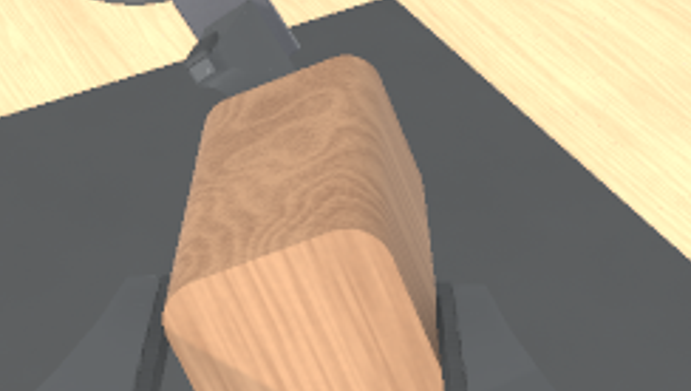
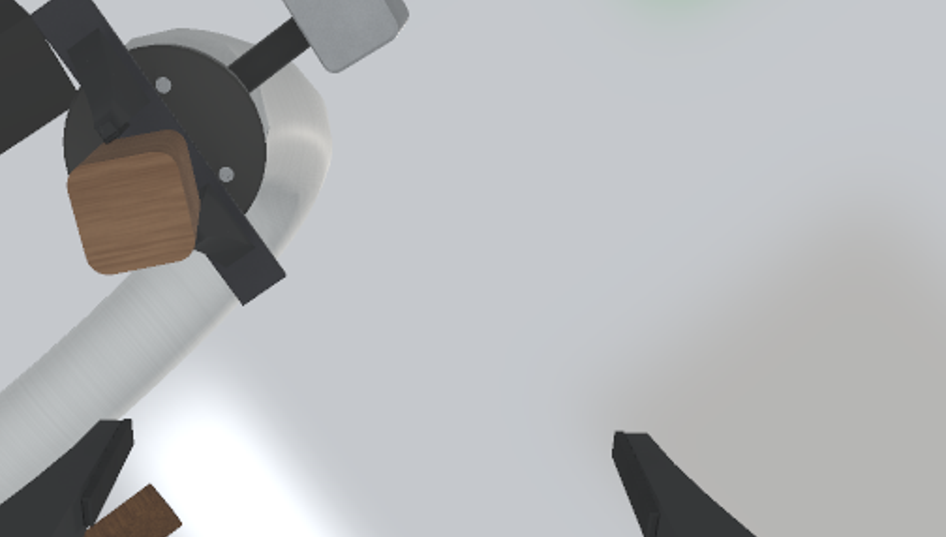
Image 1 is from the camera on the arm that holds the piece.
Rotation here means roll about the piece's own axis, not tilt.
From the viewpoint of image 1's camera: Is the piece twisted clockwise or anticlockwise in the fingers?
anticlockwise
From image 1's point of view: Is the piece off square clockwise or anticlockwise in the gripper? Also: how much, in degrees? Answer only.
23.5° anticlockwise
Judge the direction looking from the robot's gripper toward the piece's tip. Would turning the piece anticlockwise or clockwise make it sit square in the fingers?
clockwise
